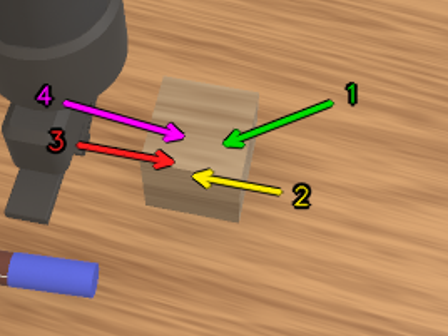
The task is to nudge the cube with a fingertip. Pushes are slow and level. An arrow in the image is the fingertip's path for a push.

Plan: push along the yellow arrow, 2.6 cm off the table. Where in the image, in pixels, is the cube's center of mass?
(201, 149)

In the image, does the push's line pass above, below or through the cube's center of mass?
Below it

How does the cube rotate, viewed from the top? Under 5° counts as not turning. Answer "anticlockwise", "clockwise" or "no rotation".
clockwise
